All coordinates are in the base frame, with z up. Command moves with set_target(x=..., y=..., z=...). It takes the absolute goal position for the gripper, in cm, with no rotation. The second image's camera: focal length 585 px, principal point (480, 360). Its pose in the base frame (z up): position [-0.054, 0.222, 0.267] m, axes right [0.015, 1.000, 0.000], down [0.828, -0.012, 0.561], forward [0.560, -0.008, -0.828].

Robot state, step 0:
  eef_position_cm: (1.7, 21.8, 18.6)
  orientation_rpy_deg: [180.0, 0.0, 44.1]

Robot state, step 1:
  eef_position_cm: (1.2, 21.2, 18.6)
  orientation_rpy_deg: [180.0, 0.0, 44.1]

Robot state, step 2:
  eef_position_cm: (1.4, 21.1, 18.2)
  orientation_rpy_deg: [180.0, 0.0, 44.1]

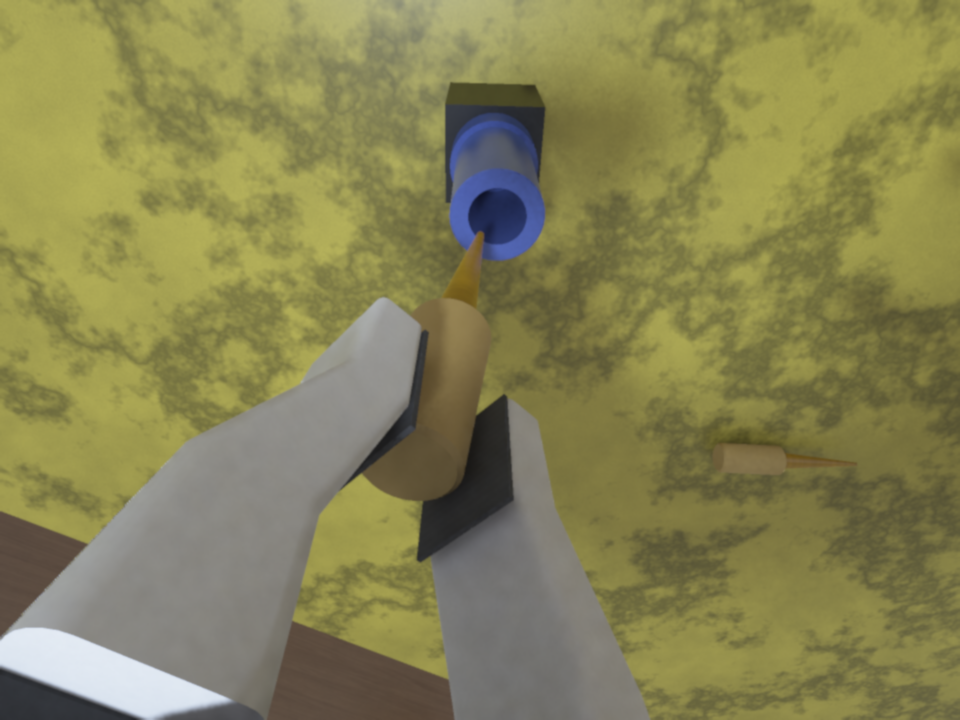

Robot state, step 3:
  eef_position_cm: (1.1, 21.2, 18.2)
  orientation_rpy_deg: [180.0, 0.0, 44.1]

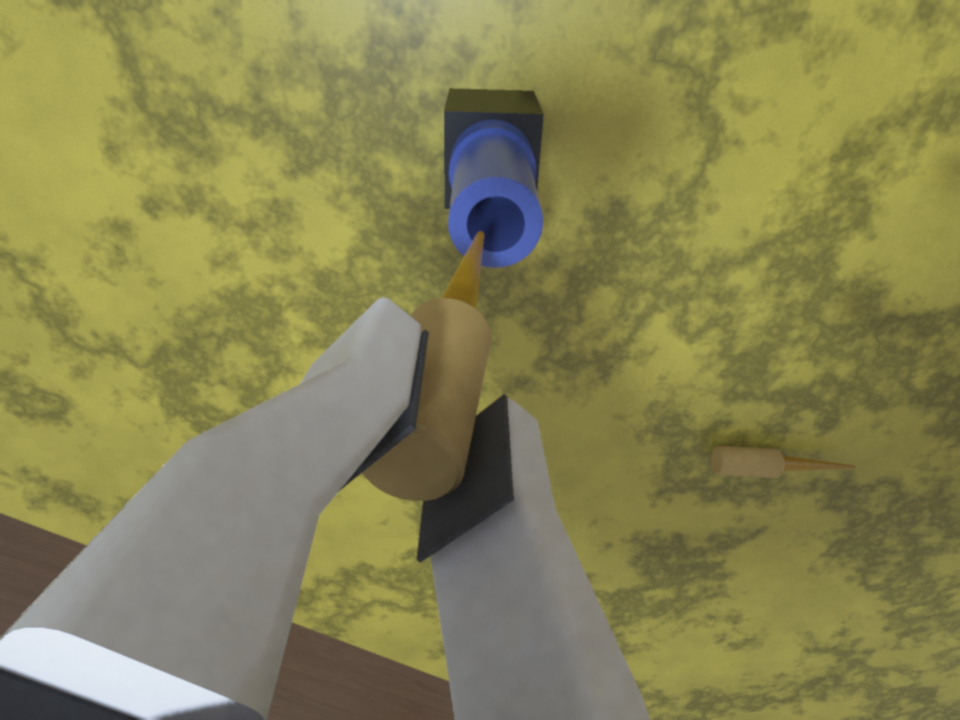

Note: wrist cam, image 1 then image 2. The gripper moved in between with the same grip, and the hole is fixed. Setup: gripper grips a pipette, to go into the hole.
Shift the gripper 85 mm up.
set_target(x=1.1, y=21.2, z=26.7)
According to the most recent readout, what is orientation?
[180.0, 0.0, 44.1]
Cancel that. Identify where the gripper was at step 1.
(1.2, 21.2, 18.6)
